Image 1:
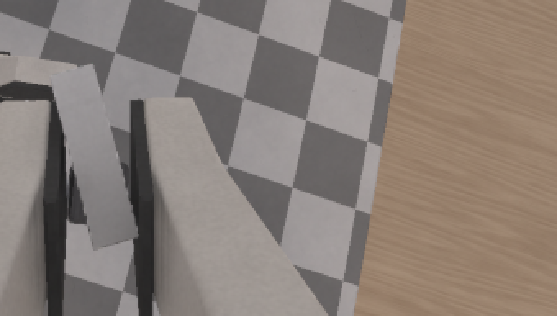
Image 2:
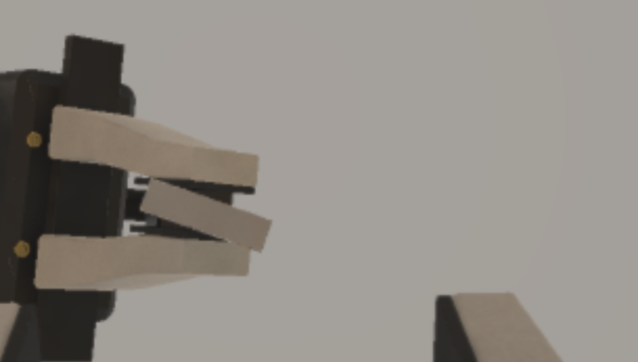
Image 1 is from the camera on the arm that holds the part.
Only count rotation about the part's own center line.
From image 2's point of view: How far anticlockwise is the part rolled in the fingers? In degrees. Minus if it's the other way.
-14
